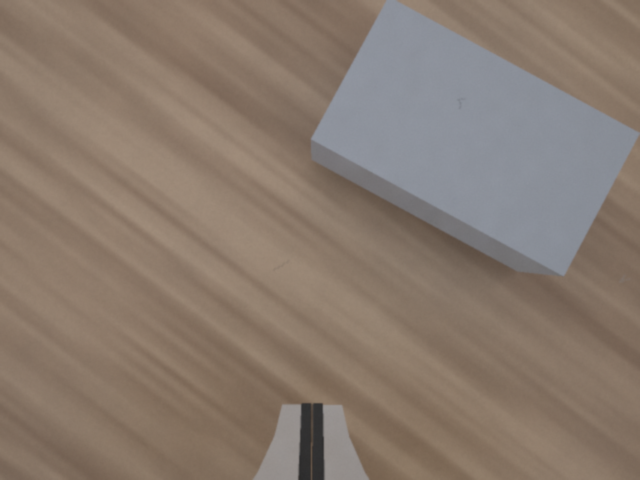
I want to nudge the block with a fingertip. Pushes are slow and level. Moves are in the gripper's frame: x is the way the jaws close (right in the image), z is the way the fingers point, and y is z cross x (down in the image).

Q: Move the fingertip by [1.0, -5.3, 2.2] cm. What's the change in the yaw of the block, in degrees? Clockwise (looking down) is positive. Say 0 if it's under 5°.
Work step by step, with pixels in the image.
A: The push goes from [311, 433] to [364, 139].
In the image, it goes mostly up.
The center of mass is at [459, 147]. Projected to the push's height, it's at [464, 144].
The push's line passes left of the center of mass.
Pushing up, left of the center of mass, turns it clockwise.
Answer: 25
